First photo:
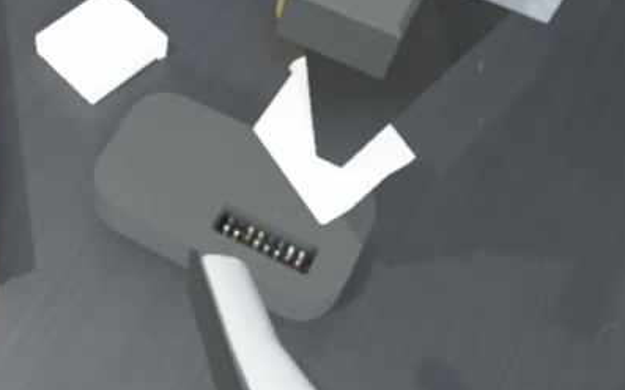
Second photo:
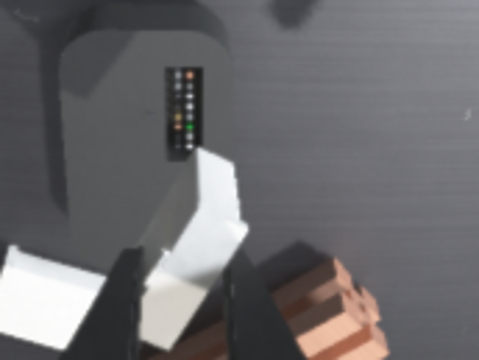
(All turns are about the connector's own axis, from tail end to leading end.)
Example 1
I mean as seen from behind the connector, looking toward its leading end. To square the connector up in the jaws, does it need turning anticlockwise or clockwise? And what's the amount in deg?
28° anticlockwise
